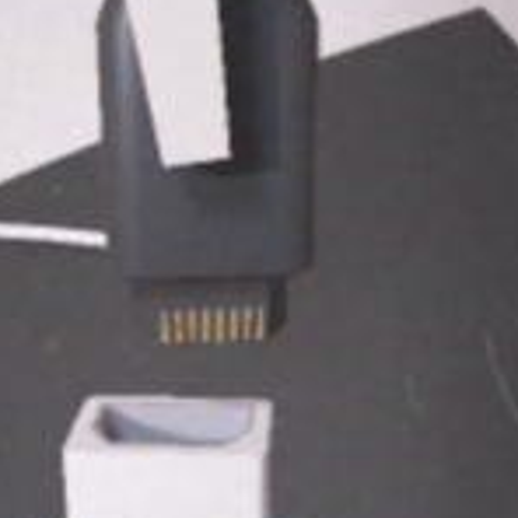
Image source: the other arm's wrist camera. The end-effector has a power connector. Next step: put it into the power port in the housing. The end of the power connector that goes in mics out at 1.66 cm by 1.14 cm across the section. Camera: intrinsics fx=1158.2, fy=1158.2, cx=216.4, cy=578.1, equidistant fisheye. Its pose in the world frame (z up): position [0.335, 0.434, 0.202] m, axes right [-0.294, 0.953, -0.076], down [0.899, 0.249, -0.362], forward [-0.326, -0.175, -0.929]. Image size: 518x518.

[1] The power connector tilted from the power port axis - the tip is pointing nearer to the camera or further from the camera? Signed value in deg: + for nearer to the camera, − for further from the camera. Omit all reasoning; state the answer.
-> -6

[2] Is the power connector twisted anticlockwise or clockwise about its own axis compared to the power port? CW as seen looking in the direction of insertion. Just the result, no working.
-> Anticlockwise

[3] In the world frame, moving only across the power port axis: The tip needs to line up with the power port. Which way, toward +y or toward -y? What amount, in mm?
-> -y, 4.0 mm

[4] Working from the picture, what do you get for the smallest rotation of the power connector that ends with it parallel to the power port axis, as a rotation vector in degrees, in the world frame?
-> [2, -6, 0]

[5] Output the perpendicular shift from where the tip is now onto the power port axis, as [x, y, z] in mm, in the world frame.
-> [1.8, -4.0, 0.7]

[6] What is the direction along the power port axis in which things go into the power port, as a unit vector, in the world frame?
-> [0.62, 0.13, -0.77]

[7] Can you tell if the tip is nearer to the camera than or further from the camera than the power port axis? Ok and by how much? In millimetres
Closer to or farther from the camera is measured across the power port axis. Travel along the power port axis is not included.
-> Further, 0.5 mm
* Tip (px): (209, 323)
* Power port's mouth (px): (171, 424)
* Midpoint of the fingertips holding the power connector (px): (194, 147)
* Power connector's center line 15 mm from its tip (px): (207, 192)
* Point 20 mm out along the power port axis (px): (167, 250)
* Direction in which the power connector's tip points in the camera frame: [0.01, 0.81, 0.58]
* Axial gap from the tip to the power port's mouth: 11.6 mm
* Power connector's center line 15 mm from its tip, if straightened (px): (208, 189)
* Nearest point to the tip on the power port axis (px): (169, 325)
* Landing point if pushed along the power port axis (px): (210, 421)
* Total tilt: 6°
